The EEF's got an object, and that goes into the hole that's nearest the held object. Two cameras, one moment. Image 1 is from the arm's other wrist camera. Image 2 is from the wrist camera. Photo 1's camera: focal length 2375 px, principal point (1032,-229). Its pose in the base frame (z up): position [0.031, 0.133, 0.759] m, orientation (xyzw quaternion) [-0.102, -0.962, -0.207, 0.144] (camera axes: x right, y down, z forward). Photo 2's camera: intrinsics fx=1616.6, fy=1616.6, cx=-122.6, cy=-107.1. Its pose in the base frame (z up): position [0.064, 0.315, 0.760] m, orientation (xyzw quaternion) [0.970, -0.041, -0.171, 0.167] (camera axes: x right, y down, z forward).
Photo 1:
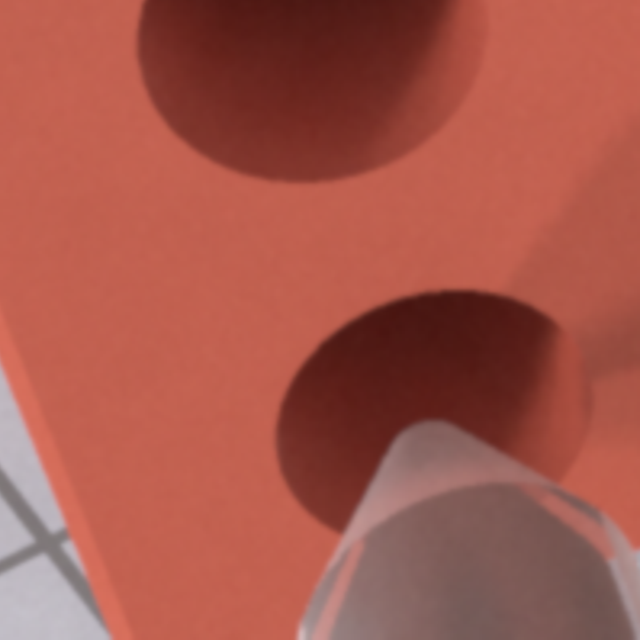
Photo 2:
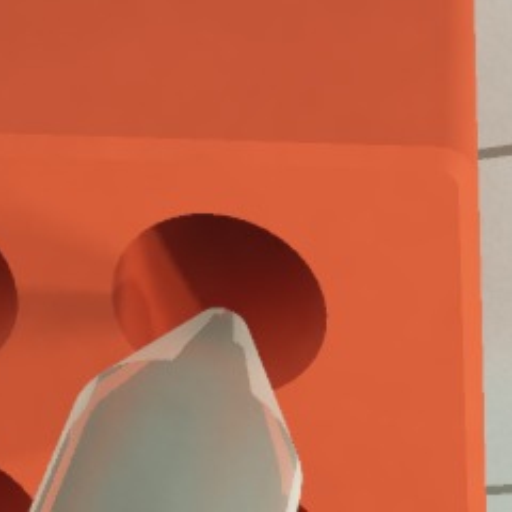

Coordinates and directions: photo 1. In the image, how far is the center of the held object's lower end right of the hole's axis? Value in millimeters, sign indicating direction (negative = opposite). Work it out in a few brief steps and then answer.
Tip at (427,454), hole at (437,421)
Gap along the axis ≈ 3.2 mm
Pushed straight in, it lands at (422,423)
Its miss has a component of 14.9 px left
Scale that way ≈ 16.57 px/mm
Offset = 14.9 / 16.57 = 0.9 mm
Answer: -0.9
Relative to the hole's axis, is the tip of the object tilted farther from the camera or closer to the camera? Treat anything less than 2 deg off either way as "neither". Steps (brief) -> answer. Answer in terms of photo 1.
If it were straight, the object would be seen about 38° from end-on
It's seen about 35° from end-on
Its tail end leans 38 - 35 = 3° closer to the camera, so its tip points farther from the camera
Answer: farther
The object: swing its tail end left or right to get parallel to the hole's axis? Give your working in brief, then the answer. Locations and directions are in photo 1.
Tip at (427,454)
10 mm back along its center line: (453,552)
If it were straight, that would be at (444,561)
The difference has a component of 10.5 px right
At about 17.99 px/mm, that's 10.5 / 17.99 = 0.6 mm
Its tail end leans asin(0.6 / 10) = 3° that way, so its tip points left
Answer: left
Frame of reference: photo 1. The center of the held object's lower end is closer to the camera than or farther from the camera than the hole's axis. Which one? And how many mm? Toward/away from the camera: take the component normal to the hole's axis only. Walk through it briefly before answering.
Photo 1: tip at (427,454), hole at (437,421)
Photo 2: tip at (222,330), hole at (216,306)
Let g be the gap along the axis, d the offset away from photo 1's camera, and s the offset to the right in photo 1
s ≈ -0.9 mm
In photo 1 it looks 1.8 mm out along the axis: 0.6 g + 0.8 d = 1.8
In photo 2 it looks 1.8 mm out along the axis: 0.57 g - 0.81 d + 0.12 s = 1.8
Solving: g = 3.2 mm, d = -0.1 mm
Answer: 0.1 mm closer
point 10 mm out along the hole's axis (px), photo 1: (454,524)
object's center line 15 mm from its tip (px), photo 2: (187,440)
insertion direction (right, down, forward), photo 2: [0.32, -0.34, 0.89]
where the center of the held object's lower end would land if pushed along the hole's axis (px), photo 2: (226,309)
